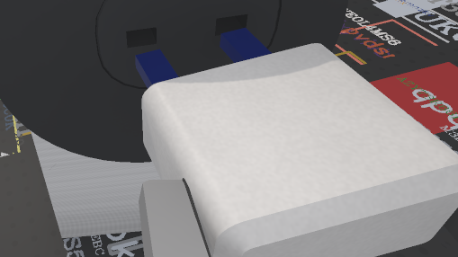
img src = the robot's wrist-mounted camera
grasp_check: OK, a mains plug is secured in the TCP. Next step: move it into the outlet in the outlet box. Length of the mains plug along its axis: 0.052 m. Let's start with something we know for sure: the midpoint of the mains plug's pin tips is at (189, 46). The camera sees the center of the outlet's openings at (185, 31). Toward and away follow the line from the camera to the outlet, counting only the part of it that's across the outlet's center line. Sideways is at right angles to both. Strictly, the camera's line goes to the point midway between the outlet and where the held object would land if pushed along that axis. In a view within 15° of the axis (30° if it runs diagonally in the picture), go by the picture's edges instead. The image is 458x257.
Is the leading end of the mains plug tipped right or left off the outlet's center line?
left

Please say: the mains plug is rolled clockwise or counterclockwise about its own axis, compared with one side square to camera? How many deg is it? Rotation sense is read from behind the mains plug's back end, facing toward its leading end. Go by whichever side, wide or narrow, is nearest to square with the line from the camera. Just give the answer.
30° clockwise

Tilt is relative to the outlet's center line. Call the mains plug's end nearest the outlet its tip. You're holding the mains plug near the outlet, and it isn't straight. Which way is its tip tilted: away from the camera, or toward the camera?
toward

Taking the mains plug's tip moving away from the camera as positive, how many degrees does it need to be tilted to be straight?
5°

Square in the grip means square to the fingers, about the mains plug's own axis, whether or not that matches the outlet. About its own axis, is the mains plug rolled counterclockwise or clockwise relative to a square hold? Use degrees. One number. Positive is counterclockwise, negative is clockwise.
10

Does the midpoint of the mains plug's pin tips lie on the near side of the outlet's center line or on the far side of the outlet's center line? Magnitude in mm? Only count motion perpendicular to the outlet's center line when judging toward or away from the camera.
2.8 mm to the far side

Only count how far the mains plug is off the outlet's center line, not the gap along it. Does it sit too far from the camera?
Yes.

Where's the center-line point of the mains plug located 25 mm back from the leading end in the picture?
(244, 117)

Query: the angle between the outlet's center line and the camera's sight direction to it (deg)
38

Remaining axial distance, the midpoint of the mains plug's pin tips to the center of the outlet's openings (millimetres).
2.6 mm

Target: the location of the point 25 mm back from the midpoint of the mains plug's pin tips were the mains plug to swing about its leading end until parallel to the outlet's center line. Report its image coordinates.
(223, 118)

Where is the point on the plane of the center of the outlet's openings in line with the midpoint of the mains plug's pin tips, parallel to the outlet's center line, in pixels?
(186, 40)
